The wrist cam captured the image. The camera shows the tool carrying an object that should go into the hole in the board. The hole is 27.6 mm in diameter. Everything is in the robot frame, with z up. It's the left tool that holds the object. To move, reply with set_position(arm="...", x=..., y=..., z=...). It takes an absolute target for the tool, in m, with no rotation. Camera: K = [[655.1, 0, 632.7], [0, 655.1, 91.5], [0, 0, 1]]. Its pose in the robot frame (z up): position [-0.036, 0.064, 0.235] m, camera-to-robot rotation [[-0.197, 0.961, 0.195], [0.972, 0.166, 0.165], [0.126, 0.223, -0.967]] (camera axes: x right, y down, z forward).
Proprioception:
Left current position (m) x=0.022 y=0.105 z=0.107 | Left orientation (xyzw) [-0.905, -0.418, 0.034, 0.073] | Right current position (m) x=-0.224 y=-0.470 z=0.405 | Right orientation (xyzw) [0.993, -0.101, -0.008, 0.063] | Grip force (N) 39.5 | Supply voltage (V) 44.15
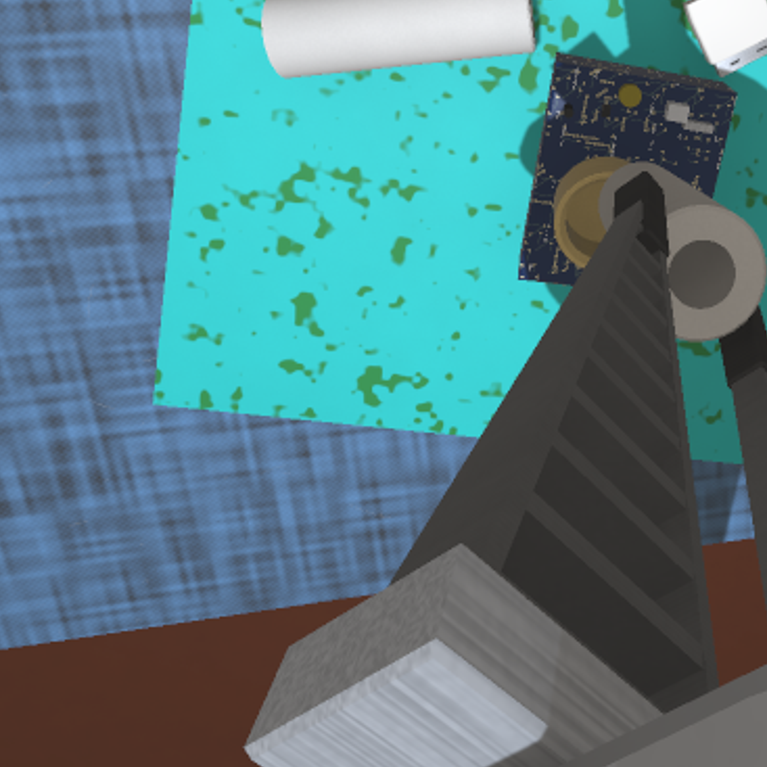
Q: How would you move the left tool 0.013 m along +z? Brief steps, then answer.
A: Now at x=0.022 y=0.105 z=0.107
Move by x=0.000 y=0.000 z=0.013
x: 0.022 + 0.000 = 0.022
y: 0.105 + 0.000 = 0.105
z: 0.107 + 0.013 = 0.120
Final answer: set_position(arm="left", x=0.022, y=0.105, z=0.120)
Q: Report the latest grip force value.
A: 39.5 N
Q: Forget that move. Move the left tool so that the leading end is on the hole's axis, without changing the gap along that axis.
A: set_position(arm="left", x=0.032, y=0.097, z=0.107)
